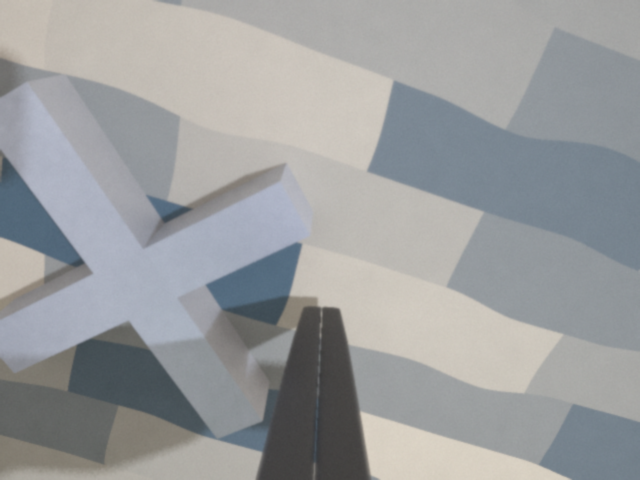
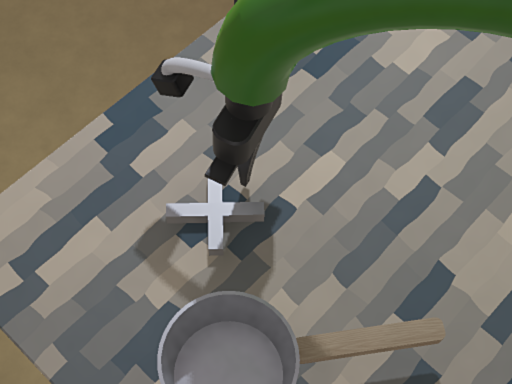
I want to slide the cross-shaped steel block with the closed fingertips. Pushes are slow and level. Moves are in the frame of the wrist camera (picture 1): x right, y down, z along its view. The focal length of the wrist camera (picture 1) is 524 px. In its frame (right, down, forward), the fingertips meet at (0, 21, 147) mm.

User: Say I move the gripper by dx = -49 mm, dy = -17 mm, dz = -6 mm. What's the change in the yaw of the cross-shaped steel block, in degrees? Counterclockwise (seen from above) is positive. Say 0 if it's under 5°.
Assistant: 8

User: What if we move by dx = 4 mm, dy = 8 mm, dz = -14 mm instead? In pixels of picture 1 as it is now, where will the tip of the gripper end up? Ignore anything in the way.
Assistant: (337, 354)

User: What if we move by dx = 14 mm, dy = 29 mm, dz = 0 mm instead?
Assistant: (370, 417)
